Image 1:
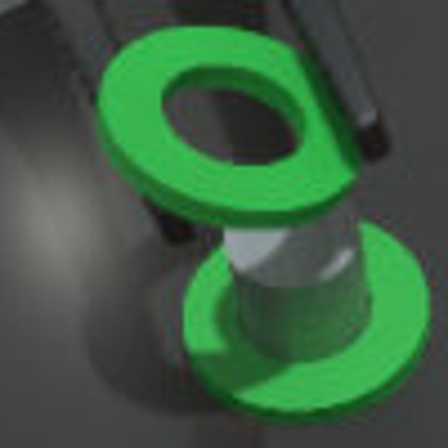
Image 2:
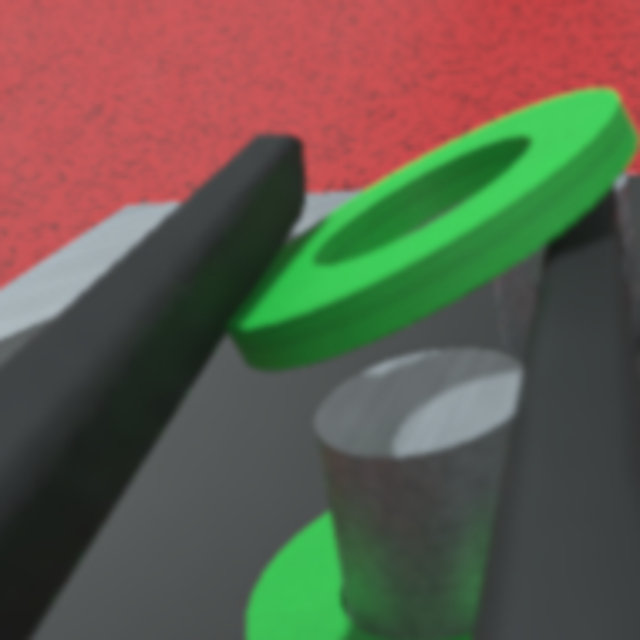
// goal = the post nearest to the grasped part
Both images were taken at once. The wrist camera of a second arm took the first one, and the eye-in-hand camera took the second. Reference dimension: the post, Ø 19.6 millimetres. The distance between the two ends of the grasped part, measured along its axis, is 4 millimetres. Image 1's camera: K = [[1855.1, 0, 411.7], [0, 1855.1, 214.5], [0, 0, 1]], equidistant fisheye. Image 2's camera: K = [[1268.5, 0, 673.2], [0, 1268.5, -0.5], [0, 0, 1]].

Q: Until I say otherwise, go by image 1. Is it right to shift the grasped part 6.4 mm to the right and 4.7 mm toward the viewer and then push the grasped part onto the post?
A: No. Tilt the grasped part's tail end 21° to the left and 3° toward the viewer, pivoting on its bottom. Then make that move, and push it straight on.
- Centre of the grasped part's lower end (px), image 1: (228, 135)
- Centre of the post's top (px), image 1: (292, 233)
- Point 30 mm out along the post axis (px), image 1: (267, 86)
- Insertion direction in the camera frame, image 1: [0.06, 0.65, 0.76]
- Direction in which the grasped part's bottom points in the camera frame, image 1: [-0.28, 0.70, 0.66]
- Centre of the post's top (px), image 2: (424, 398)
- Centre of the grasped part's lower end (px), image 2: (446, 238)
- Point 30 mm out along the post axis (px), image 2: (376, 82)
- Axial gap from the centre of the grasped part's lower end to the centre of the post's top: 17.2 mm
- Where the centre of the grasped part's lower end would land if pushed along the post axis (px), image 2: (473, 424)
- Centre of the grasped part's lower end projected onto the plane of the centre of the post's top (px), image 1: (244, 217)
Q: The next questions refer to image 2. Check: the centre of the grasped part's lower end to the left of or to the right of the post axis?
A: Right
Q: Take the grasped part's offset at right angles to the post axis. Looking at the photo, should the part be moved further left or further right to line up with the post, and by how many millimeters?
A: Further left, 3.9 mm
